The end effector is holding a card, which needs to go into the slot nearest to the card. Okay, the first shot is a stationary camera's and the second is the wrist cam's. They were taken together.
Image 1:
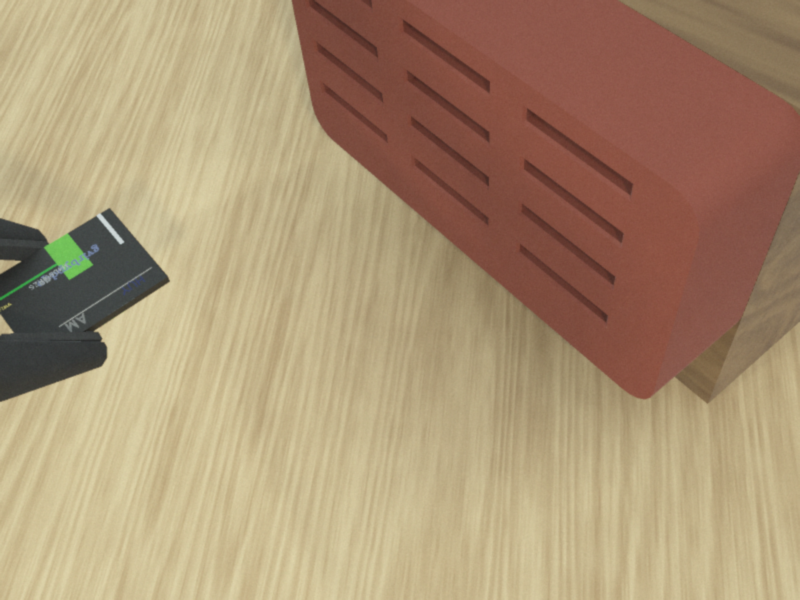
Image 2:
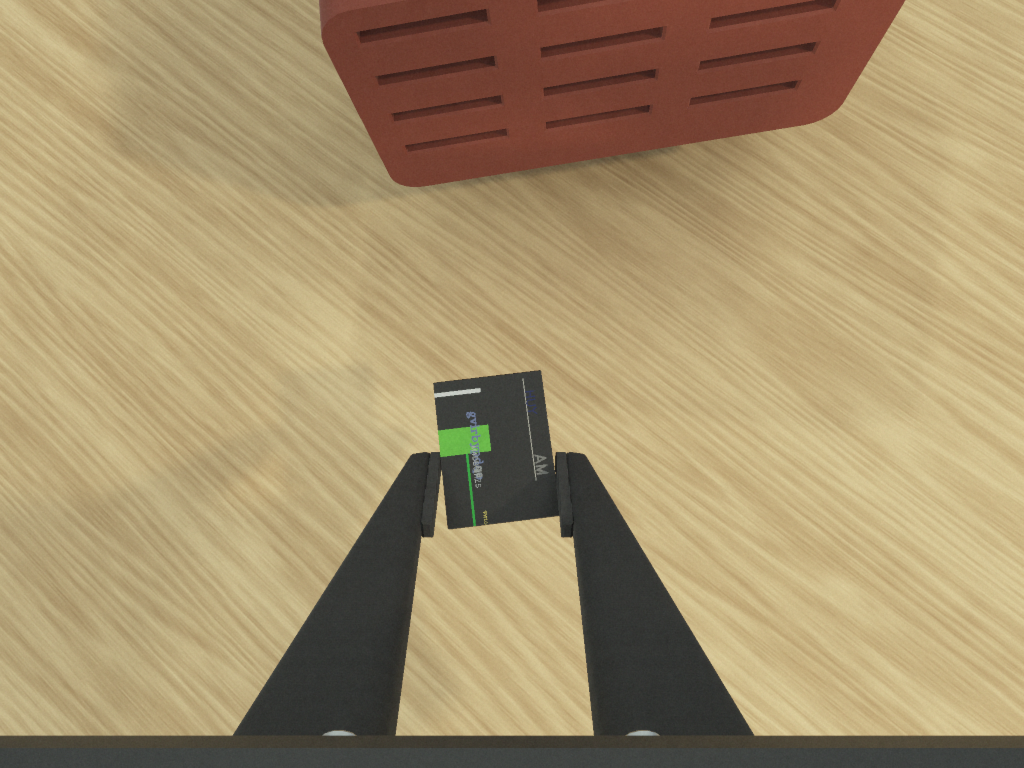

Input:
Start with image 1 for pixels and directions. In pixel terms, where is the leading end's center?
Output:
(139, 243)
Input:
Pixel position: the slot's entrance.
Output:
(353, 113)
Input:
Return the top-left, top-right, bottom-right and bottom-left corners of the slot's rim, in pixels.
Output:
(321, 82), (385, 135), (386, 145), (323, 92)
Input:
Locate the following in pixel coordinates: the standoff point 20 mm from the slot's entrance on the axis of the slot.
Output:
(287, 155)
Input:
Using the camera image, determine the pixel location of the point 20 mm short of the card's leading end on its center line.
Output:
(59, 294)
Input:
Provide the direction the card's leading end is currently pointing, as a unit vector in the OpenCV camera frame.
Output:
[0.77, -0.56, 0.32]
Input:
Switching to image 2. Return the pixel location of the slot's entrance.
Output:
(456, 142)
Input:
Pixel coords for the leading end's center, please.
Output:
(487, 377)
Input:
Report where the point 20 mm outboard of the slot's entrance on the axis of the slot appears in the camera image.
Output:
(464, 216)
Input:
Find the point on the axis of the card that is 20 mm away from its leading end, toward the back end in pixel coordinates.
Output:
(497, 466)
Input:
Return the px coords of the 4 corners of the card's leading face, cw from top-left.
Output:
(433, 382), (541, 369), (540, 372), (434, 384)
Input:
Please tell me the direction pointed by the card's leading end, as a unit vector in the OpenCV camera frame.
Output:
[-0.12, -0.97, 0.23]
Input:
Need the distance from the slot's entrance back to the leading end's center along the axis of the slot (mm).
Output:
60.5 mm
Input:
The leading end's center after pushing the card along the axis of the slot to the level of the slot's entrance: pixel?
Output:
(458, 136)
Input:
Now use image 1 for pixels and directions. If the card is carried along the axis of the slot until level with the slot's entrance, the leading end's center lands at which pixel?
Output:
(354, 108)
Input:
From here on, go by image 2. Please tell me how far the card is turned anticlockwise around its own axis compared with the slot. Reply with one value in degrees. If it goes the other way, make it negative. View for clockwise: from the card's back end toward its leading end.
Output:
-5.4
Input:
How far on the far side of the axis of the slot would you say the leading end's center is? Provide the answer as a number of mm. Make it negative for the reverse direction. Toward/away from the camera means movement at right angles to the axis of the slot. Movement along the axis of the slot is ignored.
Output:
-2.3
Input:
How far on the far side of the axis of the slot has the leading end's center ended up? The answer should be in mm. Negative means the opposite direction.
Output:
-2.3
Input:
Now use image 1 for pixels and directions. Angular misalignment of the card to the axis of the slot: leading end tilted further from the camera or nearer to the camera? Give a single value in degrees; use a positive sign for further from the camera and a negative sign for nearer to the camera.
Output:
0.0
